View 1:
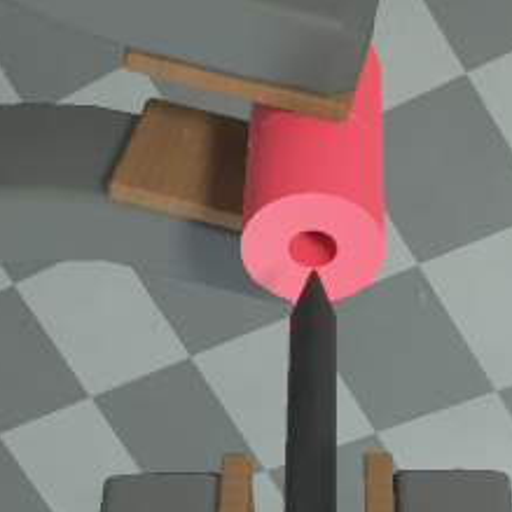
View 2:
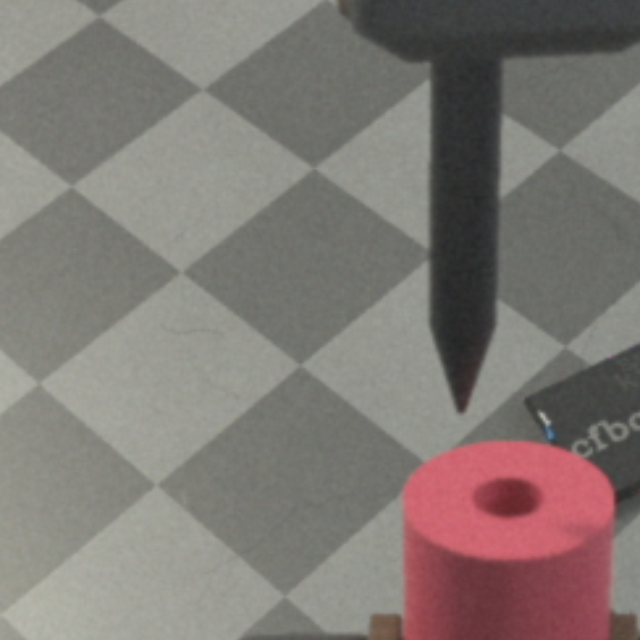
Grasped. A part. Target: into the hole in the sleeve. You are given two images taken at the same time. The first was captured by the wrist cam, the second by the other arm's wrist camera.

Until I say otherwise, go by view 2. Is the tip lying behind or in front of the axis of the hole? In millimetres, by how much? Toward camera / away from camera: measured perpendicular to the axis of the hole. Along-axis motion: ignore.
0 mm
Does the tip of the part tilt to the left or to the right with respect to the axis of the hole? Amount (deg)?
Left, 1°
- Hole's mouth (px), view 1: [312, 249]
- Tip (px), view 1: [314, 271]
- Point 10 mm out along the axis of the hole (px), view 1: [310, 338]
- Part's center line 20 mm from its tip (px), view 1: [310, 476]
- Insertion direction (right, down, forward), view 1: [-0.01, -0.63, 0.78]
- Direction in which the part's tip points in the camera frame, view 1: [-0.01, -0.64, 0.77]
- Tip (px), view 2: [461, 411]
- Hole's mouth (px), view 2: [508, 497]
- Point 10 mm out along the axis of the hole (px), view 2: [510, 333]
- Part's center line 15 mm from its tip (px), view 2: [465, 143]
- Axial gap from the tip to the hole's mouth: 5 mm
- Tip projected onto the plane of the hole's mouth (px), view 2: [461, 498]
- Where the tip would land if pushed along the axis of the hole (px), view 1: [315, 224]
